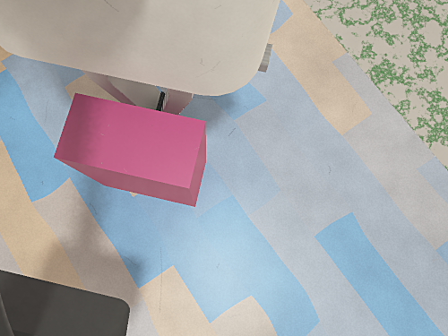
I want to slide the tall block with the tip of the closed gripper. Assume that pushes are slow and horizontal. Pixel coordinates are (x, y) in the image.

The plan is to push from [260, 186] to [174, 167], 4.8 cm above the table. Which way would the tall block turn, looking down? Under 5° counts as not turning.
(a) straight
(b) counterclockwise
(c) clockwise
a
